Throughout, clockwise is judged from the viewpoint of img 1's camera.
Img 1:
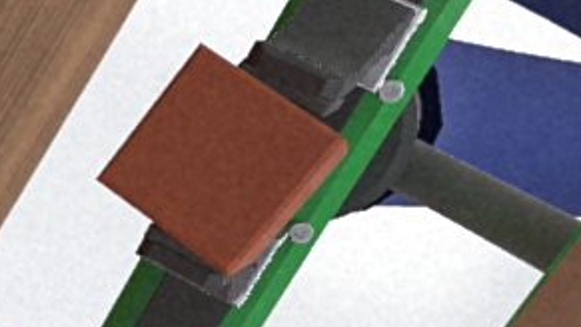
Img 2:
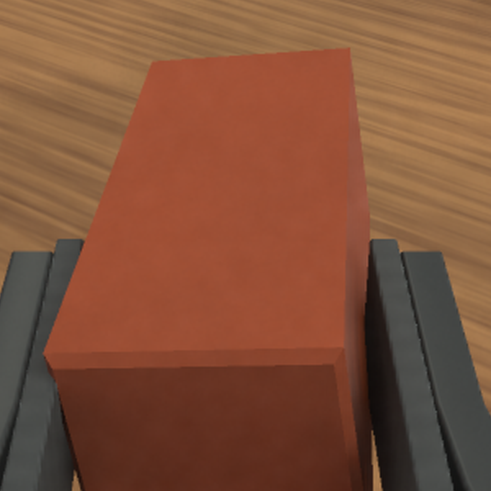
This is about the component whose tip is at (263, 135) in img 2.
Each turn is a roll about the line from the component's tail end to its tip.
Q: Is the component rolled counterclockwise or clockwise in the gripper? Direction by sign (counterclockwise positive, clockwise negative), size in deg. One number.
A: -8.5

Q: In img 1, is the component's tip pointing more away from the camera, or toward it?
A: Toward

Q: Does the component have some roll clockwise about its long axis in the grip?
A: Yes
